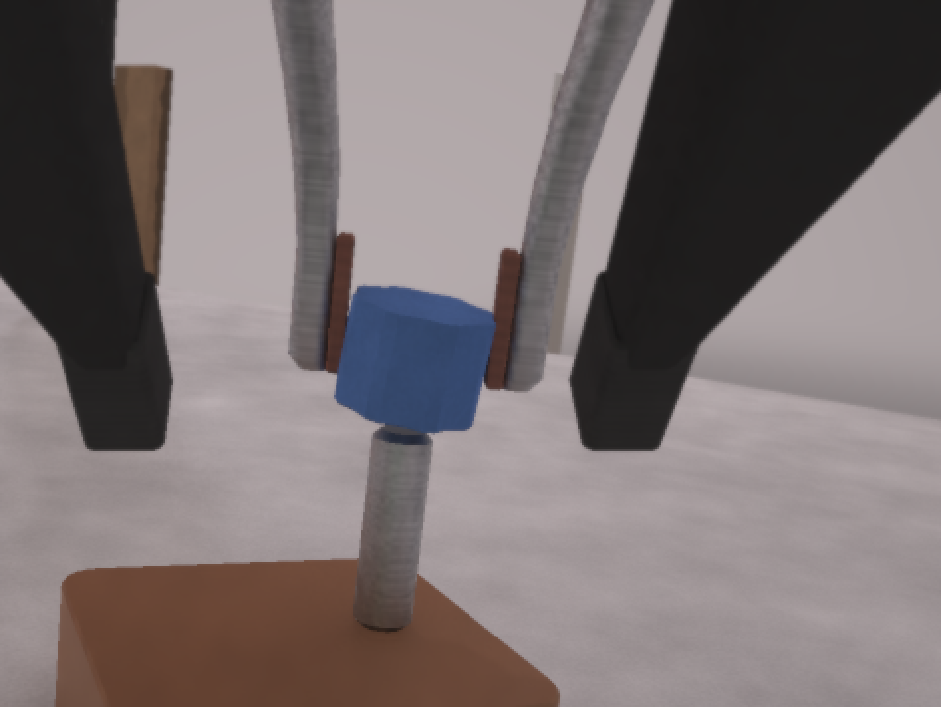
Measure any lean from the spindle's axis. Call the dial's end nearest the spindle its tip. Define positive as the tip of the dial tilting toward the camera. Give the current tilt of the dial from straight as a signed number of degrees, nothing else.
-7

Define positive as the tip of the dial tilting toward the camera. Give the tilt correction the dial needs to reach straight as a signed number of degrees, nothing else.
7

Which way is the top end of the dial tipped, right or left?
It's tipped right.

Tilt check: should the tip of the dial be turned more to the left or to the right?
right

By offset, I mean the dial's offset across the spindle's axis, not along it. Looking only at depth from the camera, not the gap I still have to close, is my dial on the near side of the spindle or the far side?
It's on the far side.

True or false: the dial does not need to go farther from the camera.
True

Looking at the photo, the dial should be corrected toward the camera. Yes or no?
Yes
